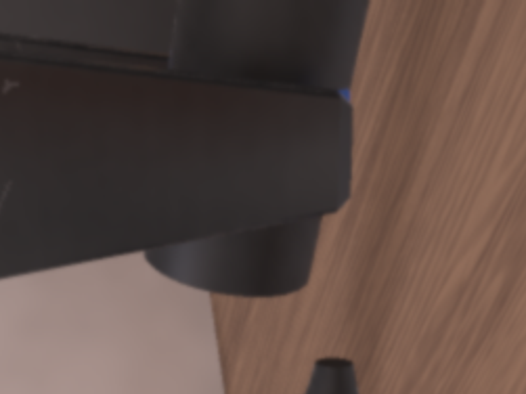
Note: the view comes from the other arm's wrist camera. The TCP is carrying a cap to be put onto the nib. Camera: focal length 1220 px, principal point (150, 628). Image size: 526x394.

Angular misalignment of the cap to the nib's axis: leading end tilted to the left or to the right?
left
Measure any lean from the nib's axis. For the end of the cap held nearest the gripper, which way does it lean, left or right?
right
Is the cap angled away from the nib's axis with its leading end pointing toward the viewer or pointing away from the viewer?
away
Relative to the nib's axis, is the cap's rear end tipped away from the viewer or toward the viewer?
toward
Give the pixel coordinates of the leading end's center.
(225, 266)
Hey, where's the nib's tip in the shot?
(334, 362)
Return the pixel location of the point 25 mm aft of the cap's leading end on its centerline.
(268, 25)
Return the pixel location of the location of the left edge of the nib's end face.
(315, 361)
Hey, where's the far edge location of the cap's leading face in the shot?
(231, 240)
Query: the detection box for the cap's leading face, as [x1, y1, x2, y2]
[142, 237, 308, 298]
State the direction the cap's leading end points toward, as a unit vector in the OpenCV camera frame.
[-0.14, 0.81, 0.58]
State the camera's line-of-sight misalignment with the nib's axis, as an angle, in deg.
75°
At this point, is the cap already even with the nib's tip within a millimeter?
no
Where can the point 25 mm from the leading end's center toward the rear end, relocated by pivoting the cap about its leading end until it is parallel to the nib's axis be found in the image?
(233, 19)
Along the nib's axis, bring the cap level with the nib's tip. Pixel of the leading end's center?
(223, 360)
